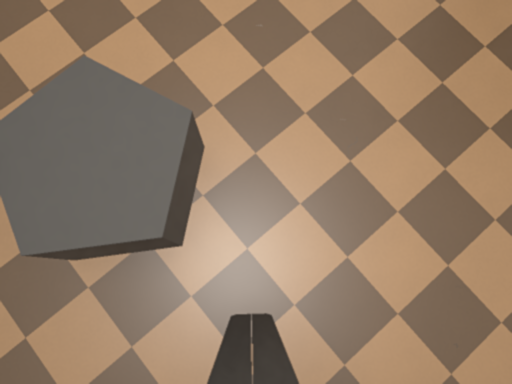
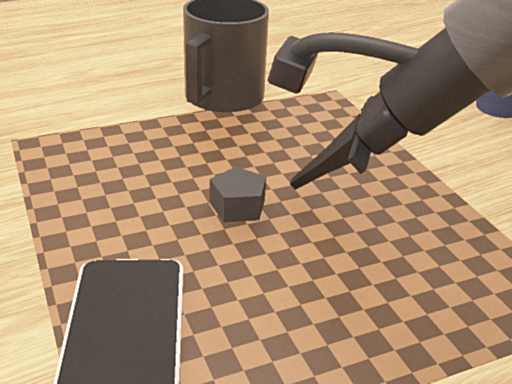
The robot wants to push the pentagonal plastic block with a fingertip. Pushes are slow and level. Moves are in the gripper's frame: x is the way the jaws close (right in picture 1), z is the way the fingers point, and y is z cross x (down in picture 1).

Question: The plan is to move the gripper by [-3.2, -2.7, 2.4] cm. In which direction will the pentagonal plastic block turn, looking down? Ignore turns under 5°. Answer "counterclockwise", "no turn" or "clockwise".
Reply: no turn

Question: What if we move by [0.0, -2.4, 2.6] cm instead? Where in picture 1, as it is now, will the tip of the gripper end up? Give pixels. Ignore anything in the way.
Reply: [248, 181]

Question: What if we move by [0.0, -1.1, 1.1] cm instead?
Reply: [249, 254]
